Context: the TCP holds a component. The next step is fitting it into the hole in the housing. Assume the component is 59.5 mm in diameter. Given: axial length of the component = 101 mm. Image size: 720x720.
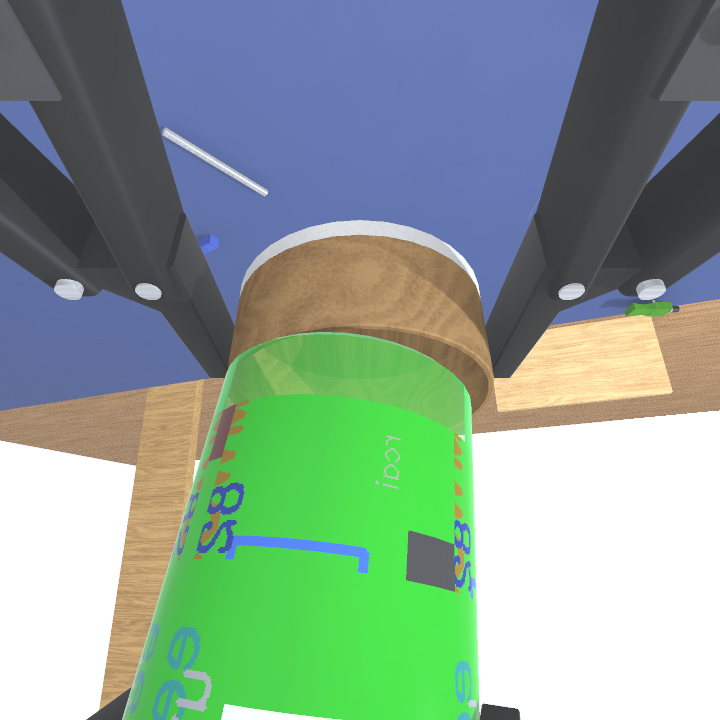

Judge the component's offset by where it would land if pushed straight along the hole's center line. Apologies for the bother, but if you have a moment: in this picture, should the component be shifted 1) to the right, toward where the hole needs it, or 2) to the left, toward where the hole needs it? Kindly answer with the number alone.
1
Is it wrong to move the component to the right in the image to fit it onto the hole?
No
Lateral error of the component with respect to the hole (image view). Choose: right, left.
Left
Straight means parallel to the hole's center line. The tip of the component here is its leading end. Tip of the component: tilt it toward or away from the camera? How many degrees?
Toward, 1.6°
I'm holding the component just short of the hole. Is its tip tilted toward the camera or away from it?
Away from the camera.
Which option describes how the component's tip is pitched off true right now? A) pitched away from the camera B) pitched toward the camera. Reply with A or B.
A
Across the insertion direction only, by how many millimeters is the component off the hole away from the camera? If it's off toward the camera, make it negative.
-7.7 mm
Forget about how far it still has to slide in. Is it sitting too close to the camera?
Yes
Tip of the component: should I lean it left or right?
Left.
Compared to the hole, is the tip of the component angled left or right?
Right.
